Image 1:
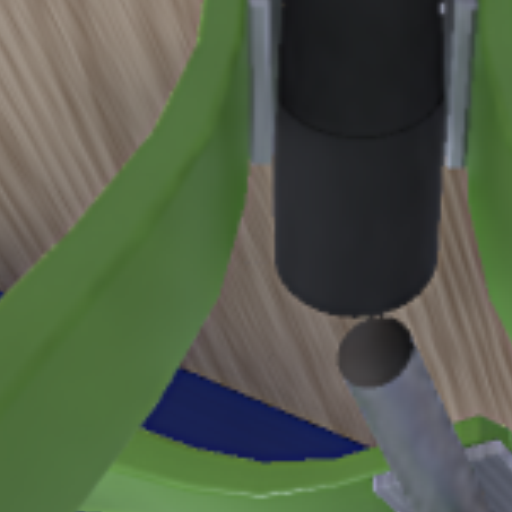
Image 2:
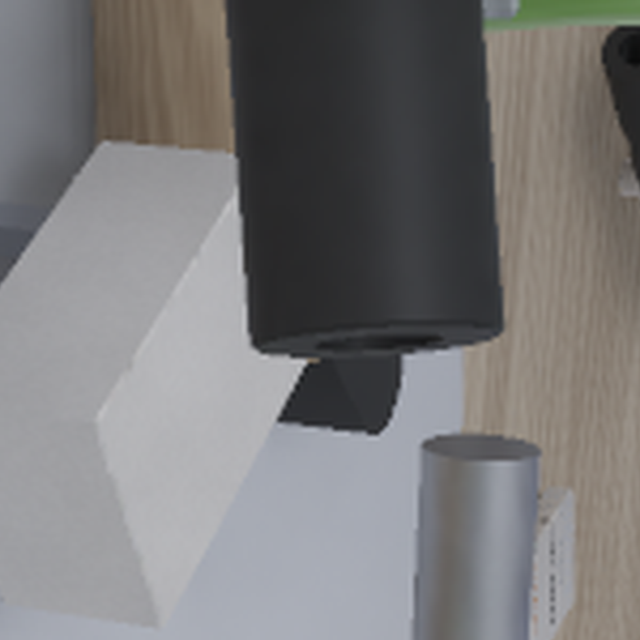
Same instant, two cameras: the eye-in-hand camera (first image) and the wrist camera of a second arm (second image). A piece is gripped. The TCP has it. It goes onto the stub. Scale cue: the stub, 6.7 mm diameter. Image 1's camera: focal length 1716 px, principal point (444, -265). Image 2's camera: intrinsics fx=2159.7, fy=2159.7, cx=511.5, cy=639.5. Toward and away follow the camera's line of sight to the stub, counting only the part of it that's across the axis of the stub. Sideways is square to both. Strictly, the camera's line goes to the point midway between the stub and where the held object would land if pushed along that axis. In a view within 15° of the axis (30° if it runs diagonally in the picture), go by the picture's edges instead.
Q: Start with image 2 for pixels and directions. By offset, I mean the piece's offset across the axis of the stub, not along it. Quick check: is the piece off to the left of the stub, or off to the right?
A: It's off to the left.

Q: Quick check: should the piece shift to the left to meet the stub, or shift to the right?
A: It should shift to the right.

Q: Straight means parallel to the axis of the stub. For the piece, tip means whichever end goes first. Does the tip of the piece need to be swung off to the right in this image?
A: No.

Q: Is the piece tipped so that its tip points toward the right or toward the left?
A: Its tip points toward the right.

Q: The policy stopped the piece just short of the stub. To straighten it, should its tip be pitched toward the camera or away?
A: Its tip should be pitched away from the camera.
